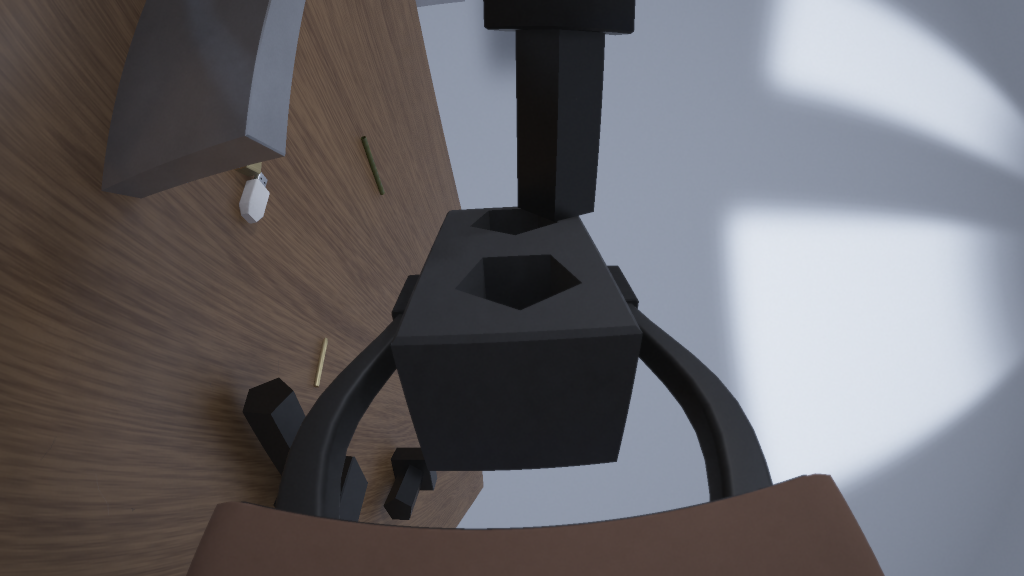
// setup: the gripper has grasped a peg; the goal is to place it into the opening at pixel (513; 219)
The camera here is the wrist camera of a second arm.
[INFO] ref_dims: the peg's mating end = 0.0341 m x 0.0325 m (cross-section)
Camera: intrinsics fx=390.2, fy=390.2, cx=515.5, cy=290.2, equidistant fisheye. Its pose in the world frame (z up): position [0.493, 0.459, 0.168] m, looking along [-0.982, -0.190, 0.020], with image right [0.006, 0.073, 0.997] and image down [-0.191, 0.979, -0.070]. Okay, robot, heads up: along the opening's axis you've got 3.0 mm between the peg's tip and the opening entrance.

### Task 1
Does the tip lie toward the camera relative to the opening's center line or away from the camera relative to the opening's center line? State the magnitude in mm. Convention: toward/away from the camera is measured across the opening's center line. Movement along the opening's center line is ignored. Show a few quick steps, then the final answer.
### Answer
Tip at [556, 204], opening at [513, 219]
Gap along the axis ≈ 3.0 mm
Pushed straight in, it lands at [556, 210]
Its miss has a component of 8.2 px away from the camera
Scale that way ≈ 0.67 px/mm
Offset = 8.2 / 0.67 = 12.2 mm
Final answer: away, 12.2 mm
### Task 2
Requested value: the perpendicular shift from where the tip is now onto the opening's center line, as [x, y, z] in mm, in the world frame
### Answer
[8.2, 6.4, -19.9]
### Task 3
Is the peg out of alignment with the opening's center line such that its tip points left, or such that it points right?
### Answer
left
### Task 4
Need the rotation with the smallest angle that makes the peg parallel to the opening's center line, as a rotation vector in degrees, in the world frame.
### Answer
[1, 1, -8]
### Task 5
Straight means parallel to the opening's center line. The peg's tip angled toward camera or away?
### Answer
away
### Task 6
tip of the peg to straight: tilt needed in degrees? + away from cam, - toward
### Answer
-8°
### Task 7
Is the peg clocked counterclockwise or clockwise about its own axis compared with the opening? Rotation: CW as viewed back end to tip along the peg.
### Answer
clockwise
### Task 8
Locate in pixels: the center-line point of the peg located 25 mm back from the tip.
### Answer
[558, 152]
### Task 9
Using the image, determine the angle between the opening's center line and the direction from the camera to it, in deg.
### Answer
72°
